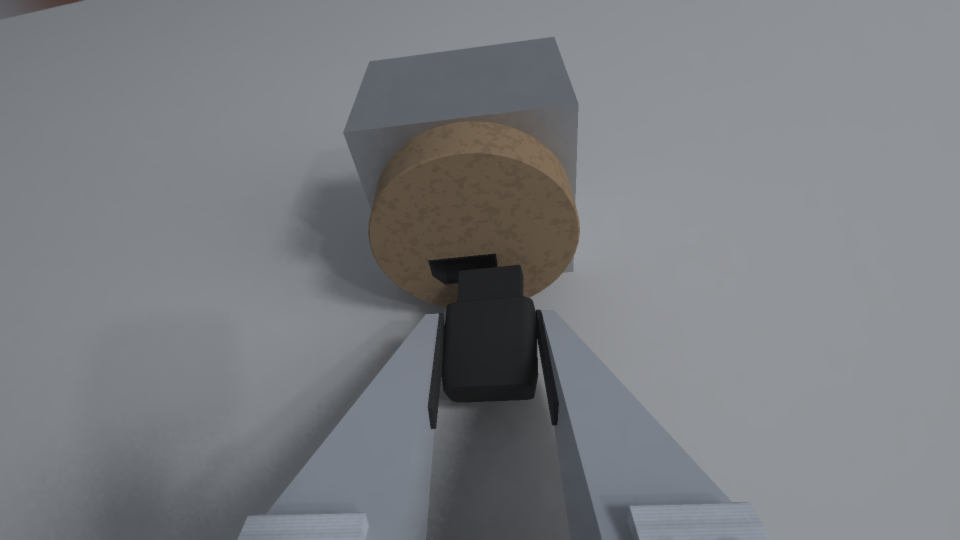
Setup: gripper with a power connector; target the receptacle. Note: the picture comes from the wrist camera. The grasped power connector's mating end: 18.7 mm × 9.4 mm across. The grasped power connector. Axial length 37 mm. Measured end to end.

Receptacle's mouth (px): (464, 269)
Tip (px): (492, 276)
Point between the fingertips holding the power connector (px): (490, 321)
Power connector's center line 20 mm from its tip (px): (490, 334)
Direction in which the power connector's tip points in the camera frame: [0.04, -0.82, 0.57]
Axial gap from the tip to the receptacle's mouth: 1.4 mm
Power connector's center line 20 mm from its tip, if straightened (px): (495, 328)
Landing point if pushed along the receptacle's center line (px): (492, 272)
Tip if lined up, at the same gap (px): (464, 273)

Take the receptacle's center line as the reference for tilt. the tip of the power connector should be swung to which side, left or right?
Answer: left

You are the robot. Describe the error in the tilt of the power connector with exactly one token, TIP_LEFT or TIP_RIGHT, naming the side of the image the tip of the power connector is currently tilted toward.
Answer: TIP_RIGHT

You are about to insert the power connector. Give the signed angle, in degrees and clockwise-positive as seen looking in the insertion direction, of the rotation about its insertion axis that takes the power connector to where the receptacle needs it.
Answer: +6°

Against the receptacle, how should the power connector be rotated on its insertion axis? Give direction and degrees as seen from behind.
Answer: Clockwise 6°

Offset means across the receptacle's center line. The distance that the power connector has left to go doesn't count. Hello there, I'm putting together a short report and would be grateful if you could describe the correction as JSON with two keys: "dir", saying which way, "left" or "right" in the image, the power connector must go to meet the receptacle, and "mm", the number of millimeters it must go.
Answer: {"dir": "left", "mm": 8.6}

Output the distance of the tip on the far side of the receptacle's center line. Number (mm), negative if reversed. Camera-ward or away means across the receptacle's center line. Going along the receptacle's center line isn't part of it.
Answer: +1.5

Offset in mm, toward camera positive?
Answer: -1.5 mm

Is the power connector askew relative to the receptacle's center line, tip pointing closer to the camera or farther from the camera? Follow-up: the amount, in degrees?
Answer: 10° closer

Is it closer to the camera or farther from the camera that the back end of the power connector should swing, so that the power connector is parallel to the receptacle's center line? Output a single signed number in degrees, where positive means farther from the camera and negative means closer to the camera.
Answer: -10
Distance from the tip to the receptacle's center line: 8.7 mm
